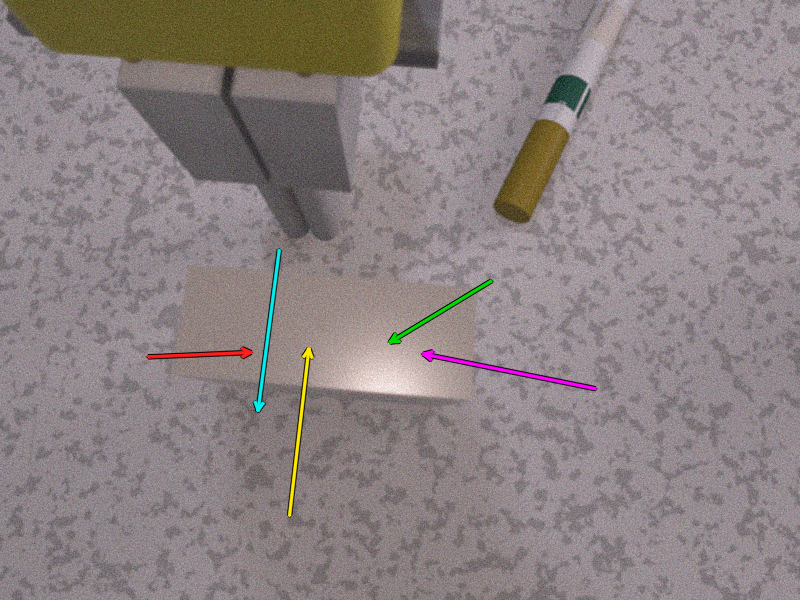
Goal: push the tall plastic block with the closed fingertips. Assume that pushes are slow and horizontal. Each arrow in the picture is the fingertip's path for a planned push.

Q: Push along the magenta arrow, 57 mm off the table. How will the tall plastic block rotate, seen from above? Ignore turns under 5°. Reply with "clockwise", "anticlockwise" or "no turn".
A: no turn
